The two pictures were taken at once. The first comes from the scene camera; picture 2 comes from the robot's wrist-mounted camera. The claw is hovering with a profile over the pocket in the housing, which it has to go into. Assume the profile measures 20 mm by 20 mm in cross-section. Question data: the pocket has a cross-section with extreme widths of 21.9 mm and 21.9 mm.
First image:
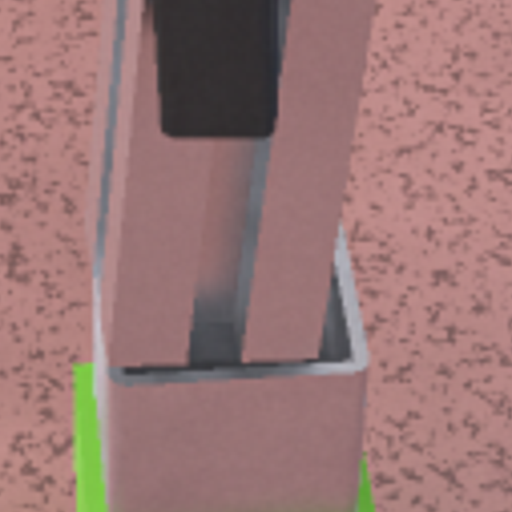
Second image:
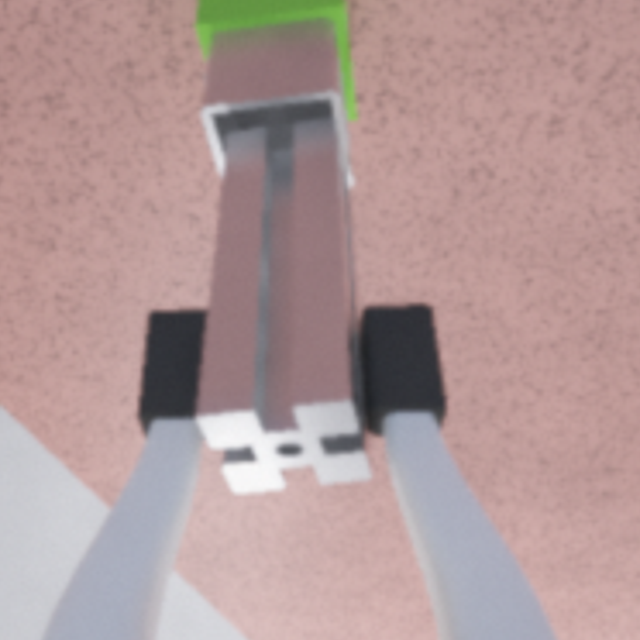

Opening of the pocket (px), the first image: (228, 290)
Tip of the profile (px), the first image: (199, 292)
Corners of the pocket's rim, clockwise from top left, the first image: (107, 223), (325, 212), (354, 361), (124, 375)
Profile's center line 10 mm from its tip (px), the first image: (208, 214)
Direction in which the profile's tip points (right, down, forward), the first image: [-0.18, 0.76, 0.63]
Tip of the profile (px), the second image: (291, 167)
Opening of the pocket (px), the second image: (280, 150)
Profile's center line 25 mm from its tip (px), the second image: (290, 263)
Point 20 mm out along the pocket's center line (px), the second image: (280, 231)
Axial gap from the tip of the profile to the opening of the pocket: 1.5 mm
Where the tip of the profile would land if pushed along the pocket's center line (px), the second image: (291, 161)
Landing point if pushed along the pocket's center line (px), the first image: (198, 303)

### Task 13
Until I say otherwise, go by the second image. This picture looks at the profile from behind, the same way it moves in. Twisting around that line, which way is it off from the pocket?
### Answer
Counterclockwise.

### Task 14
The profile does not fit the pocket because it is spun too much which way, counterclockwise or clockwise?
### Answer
counterclockwise

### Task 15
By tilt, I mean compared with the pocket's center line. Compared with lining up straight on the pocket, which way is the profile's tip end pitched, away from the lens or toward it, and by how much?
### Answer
Away from the lens, 4°

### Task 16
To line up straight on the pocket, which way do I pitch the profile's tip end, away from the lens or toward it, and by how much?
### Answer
Toward the lens, 4°

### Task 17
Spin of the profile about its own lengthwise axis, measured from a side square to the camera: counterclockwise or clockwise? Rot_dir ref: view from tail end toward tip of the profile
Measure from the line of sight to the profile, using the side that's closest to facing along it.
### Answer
Counterclockwise

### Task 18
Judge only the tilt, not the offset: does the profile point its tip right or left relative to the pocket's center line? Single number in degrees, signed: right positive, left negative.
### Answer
1

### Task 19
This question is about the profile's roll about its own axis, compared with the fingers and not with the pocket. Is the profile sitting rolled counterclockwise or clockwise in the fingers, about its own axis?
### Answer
Counterclockwise

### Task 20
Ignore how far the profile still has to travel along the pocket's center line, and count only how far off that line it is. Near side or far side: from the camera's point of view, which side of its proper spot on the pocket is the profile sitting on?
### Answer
Far side

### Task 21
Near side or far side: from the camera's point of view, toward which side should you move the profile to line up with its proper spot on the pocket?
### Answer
Near side

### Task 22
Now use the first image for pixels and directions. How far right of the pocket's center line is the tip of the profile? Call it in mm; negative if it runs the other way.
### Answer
-2.8

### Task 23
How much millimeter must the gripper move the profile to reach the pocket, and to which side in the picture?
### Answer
2.8 mm to the right
